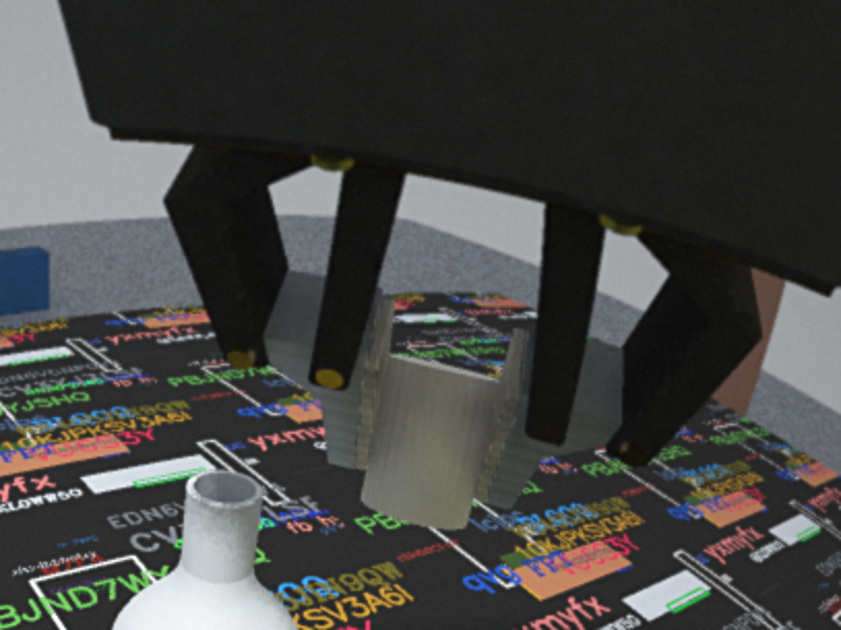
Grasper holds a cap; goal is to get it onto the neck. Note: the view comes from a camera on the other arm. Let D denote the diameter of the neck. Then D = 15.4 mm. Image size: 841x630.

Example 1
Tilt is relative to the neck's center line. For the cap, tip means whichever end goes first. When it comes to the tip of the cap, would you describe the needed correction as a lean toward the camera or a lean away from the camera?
Away

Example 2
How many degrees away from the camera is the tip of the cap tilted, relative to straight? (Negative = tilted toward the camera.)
-14°

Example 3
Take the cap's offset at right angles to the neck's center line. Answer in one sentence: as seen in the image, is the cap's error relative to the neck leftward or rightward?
Its error is rightward.
